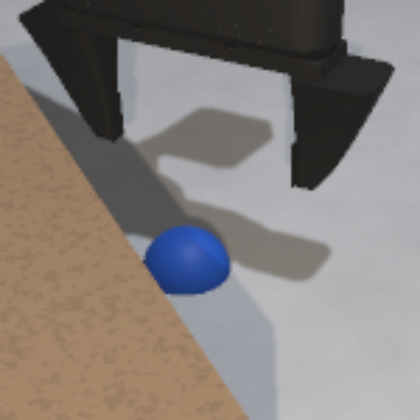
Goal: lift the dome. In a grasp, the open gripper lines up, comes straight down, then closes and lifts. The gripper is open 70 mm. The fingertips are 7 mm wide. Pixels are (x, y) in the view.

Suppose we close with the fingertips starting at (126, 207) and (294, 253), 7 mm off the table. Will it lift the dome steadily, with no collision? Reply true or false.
false
